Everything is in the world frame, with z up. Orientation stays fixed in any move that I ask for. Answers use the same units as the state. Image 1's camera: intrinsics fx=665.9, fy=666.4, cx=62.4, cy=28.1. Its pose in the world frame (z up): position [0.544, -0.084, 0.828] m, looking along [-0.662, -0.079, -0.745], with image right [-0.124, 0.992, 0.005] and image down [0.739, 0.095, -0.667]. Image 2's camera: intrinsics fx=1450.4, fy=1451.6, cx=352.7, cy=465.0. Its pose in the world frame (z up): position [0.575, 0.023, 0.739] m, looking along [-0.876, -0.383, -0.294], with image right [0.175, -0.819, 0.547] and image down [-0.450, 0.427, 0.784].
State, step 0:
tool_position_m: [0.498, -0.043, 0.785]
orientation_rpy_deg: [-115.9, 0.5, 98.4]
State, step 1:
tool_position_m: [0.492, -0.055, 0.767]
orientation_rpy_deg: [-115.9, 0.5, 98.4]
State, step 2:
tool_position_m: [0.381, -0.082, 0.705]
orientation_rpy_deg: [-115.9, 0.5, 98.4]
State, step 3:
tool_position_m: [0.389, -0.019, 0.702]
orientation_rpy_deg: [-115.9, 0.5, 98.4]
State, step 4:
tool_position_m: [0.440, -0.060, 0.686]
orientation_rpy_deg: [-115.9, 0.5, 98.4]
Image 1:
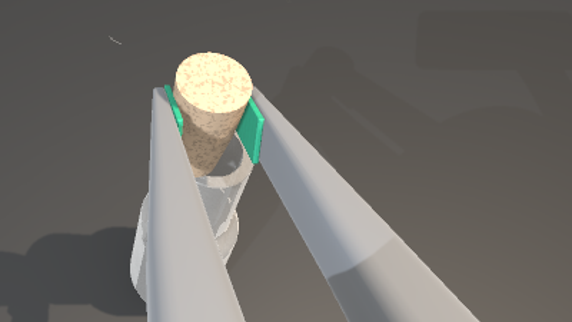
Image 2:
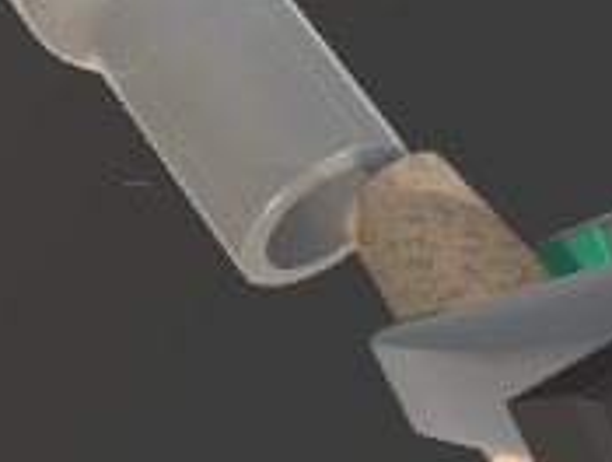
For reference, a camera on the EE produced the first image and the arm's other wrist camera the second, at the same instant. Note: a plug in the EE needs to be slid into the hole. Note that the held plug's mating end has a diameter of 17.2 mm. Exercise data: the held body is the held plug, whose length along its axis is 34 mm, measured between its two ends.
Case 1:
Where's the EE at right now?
[0.440, -0.060, 0.686]
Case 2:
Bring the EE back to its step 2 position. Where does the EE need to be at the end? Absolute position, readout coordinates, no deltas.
[0.381, -0.082, 0.705]
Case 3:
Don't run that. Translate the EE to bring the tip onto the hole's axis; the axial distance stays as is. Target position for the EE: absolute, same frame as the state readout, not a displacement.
[0.435, -0.054, 0.686]
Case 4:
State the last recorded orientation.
[-115.9, 0.5, 98.4]
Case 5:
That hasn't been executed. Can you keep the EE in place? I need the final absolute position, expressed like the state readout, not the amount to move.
[0.440, -0.060, 0.686]
